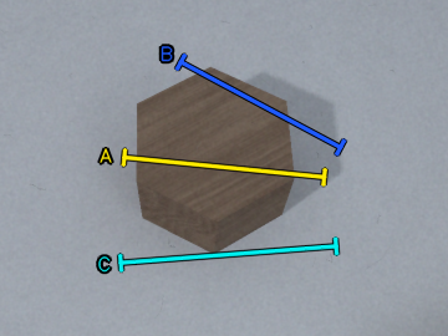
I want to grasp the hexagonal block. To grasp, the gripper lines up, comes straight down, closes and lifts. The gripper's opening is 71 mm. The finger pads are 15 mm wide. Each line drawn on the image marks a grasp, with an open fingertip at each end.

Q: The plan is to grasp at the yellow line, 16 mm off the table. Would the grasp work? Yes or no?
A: Yes
